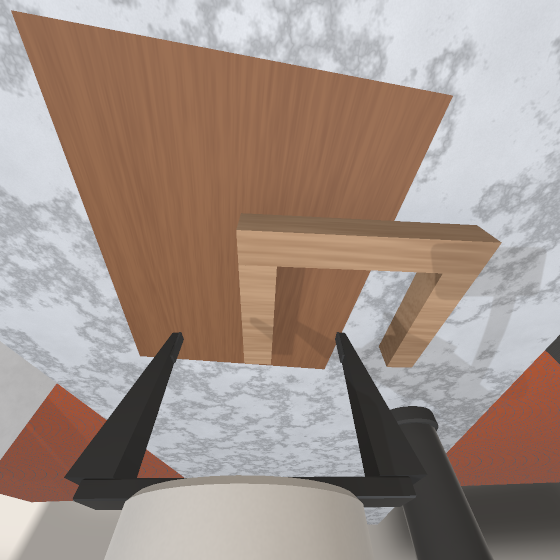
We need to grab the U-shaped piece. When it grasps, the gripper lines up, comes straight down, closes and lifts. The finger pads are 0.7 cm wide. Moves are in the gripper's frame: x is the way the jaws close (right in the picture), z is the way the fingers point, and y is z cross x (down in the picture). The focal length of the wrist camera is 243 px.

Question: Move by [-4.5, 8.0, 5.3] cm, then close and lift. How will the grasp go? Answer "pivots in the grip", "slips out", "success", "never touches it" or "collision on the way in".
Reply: collision on the way in

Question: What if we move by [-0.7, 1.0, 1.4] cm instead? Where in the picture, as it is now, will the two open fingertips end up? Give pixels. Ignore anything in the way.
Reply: [182, 327] and [319, 328]
